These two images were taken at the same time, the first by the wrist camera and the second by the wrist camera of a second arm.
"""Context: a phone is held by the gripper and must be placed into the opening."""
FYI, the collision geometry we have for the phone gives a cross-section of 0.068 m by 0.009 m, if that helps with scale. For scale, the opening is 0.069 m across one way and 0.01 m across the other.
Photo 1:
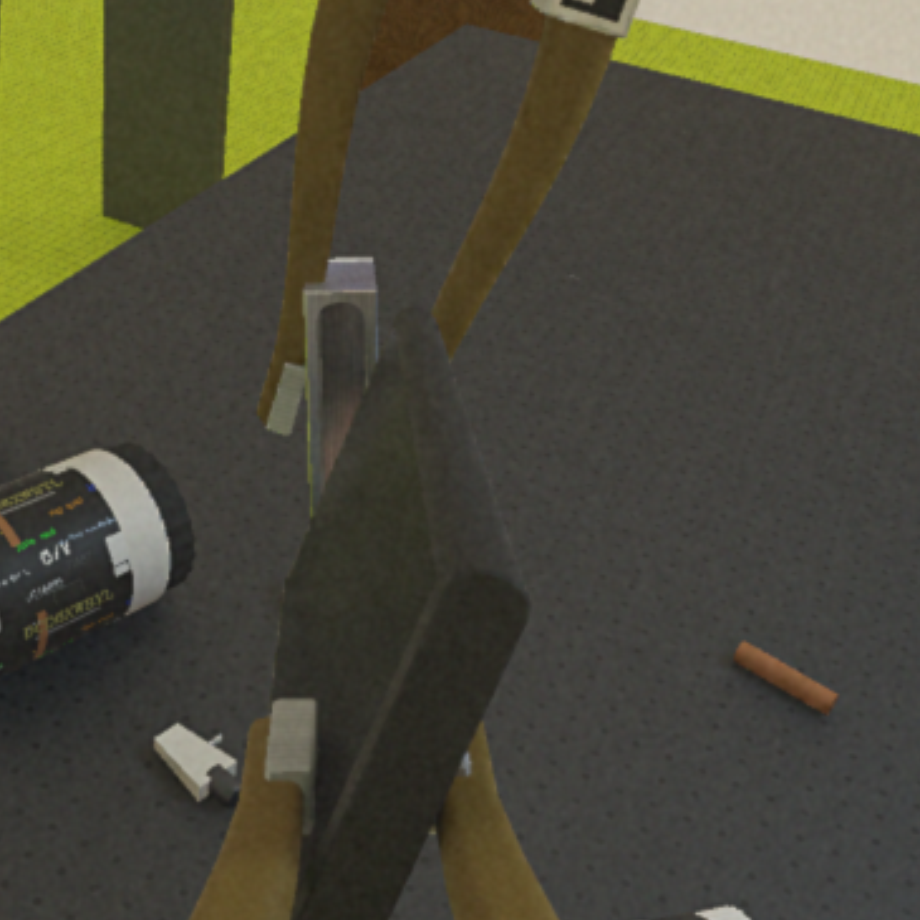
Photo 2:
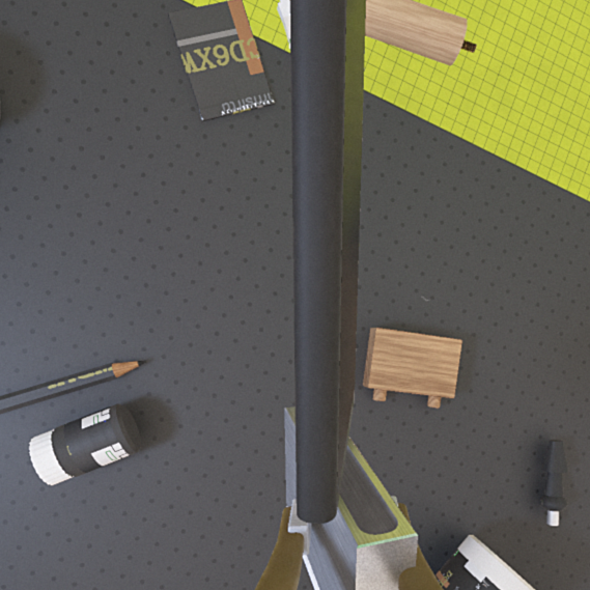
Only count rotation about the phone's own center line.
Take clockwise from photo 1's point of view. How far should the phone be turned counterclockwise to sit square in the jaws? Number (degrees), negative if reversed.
23
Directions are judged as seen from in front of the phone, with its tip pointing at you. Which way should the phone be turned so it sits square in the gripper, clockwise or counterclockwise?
clockwise
